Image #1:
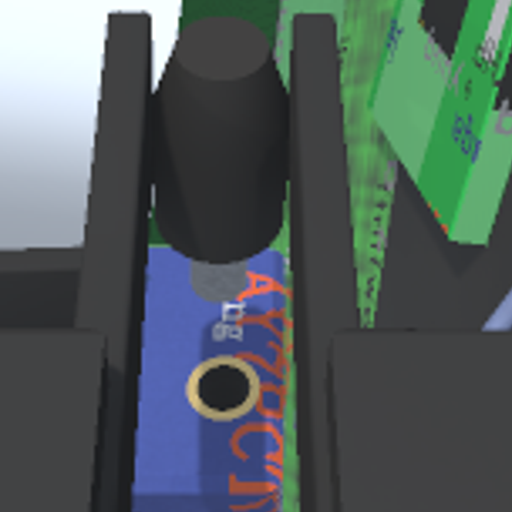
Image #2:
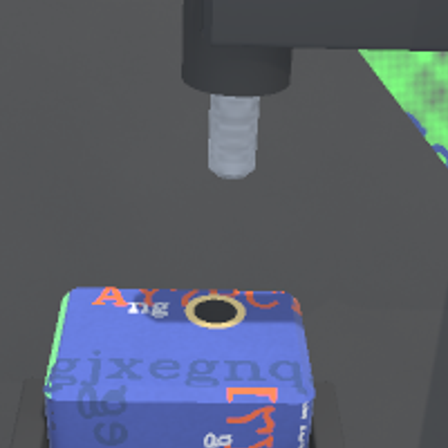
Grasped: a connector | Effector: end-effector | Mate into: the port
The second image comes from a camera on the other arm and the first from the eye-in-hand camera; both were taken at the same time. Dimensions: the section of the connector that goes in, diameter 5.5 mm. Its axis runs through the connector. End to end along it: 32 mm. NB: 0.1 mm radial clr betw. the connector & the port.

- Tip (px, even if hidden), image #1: (218, 284)
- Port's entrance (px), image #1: (223, 387)
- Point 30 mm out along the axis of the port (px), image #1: (215, 205)
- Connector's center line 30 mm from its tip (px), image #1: (221, 65)
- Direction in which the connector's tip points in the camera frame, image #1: [-0.04, 0.76, 0.65]
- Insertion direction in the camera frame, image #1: [0.00, 0.76, 0.64]
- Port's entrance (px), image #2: (215, 311)
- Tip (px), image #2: (231, 172)
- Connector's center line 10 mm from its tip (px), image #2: (235, 88)
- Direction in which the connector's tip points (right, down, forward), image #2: [-0.05, 0.82, 0.56]
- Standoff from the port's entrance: 19.6 mm
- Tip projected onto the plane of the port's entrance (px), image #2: (224, 311)
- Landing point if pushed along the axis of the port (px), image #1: (224, 397)
